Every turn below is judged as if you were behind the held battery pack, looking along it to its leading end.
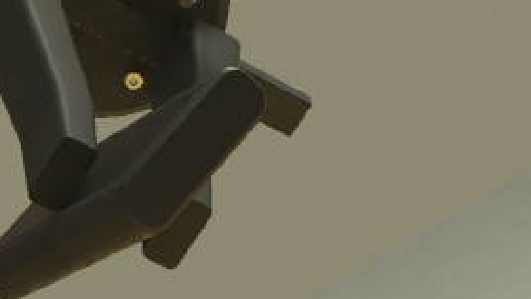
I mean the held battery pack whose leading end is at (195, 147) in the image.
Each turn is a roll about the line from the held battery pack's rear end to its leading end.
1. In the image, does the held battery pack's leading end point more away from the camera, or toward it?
toward
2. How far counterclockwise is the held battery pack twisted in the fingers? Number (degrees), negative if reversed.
20
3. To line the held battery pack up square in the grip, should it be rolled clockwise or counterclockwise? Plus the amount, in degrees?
20 degrees clockwise
